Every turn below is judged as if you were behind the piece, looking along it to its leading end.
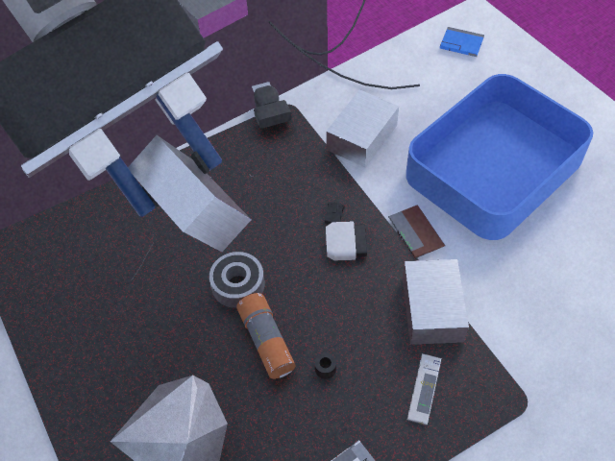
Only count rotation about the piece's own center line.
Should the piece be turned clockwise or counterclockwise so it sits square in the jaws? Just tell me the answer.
Counterclockwise
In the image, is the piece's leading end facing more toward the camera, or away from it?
Toward
